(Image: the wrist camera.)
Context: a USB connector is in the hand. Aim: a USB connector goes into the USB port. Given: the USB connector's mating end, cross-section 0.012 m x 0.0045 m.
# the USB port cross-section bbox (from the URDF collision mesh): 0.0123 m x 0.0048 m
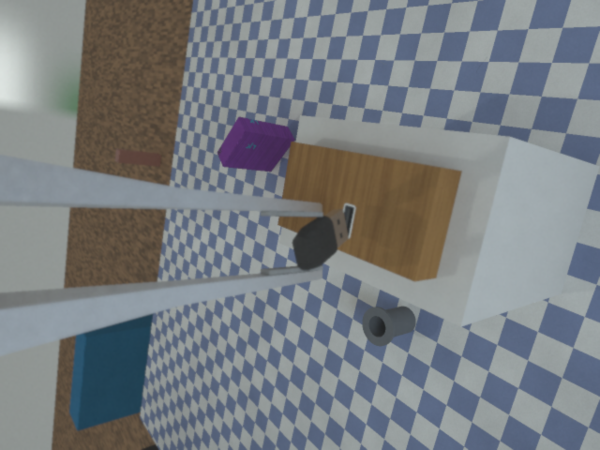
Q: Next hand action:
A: Tilt the USB connector's rear end 18 degrees up in the image and 17 degrees away from the camera, pivoting on its leading end. Turn it 15 degrees clockwise, as seen from its rear end. Move the USB connector 0.001 m up in the image and 0.005 m away from the camera. Then guide it straight in.
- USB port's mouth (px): [347, 221]
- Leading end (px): [340, 224]
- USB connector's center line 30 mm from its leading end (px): [302, 253]
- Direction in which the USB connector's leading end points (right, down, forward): [0.49, -0.32, 0.81]
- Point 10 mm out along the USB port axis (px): [329, 220]
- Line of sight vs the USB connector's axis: 31 degrees
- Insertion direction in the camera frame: [0.75, 0.00, 0.67]
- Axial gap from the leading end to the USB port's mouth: 0.009 m
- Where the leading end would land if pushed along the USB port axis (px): [356, 224]
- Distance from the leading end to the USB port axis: 0.005 m
